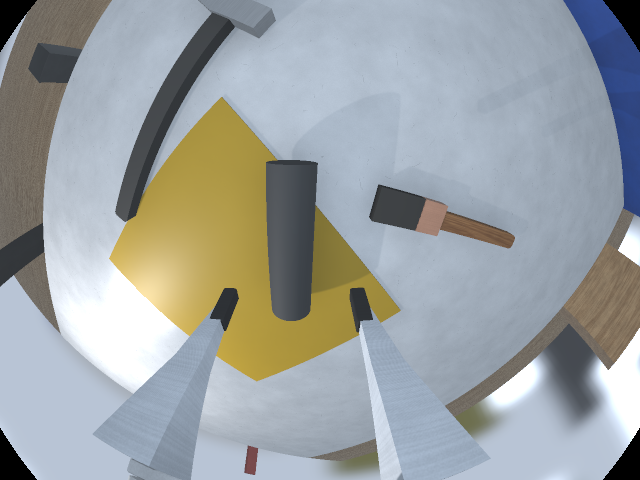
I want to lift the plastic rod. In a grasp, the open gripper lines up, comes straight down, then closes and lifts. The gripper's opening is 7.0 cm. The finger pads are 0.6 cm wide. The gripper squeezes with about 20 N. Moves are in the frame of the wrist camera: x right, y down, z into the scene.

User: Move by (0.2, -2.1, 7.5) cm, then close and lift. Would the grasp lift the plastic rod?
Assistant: Yes

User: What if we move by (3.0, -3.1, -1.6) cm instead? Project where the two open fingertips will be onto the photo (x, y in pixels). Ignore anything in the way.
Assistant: (279, 246) and (407, 244)

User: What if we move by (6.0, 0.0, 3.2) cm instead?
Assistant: (331, 285) and (418, 281)

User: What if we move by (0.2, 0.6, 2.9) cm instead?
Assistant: (253, 292) and (347, 291)

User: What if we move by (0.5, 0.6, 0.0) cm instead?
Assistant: (246, 303) and (357, 303)

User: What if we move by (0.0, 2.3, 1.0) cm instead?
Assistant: (245, 321) and (346, 322)

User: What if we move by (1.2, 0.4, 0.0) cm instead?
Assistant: (256, 301) and (368, 299)

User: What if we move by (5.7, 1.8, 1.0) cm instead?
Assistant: (327, 318) and (424, 311)
